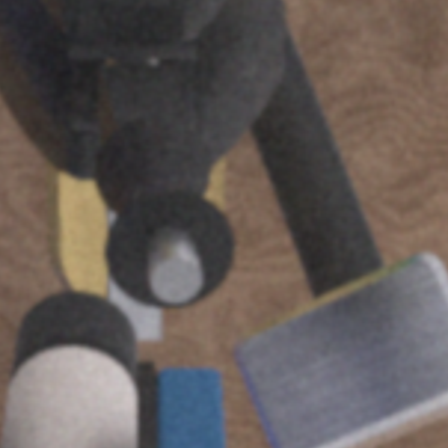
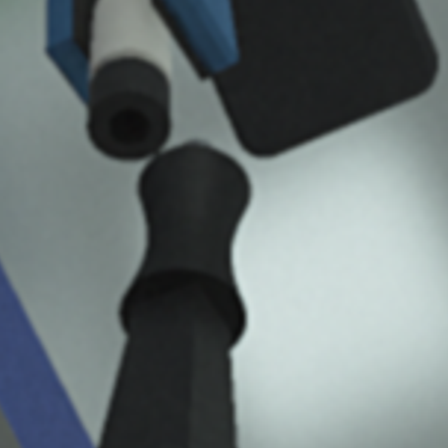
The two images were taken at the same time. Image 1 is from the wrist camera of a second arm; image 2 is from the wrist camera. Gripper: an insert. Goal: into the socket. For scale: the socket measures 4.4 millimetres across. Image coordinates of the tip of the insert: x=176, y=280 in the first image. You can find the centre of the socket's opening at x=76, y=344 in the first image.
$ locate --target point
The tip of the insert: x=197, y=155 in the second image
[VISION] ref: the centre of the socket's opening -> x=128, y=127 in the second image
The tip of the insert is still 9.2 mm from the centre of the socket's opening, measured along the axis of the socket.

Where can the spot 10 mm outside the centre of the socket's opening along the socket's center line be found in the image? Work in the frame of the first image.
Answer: x=80, y=280

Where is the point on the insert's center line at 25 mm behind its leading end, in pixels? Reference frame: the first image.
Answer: x=150, y=162

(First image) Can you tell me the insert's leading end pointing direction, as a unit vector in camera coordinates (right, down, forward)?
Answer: [0.08, 0.49, -0.87]

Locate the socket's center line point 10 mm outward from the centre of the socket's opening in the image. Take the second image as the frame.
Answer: x=127, y=186

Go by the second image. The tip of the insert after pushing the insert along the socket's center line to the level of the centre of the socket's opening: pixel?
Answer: x=195, y=101

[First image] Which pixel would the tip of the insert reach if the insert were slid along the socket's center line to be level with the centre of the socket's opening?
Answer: x=178, y=339

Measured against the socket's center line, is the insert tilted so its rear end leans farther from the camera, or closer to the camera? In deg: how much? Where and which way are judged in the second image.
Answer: 0°

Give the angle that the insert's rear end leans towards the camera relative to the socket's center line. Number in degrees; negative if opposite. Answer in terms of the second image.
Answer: 0

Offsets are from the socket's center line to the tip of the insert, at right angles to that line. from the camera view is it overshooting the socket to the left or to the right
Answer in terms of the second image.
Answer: to the right

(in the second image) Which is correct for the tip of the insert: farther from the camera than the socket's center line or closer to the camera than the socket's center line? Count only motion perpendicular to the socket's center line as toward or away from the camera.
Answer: Closer

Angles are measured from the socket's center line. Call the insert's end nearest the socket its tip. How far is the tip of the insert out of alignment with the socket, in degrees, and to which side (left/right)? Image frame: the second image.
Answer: 5 degrees, right

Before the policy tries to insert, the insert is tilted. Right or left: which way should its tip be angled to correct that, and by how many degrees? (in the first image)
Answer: Left, 4 degrees

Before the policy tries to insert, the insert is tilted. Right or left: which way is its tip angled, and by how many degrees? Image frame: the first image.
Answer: Right, 4 degrees

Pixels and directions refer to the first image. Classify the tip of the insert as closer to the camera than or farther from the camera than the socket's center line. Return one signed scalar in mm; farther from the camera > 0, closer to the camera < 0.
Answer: -1
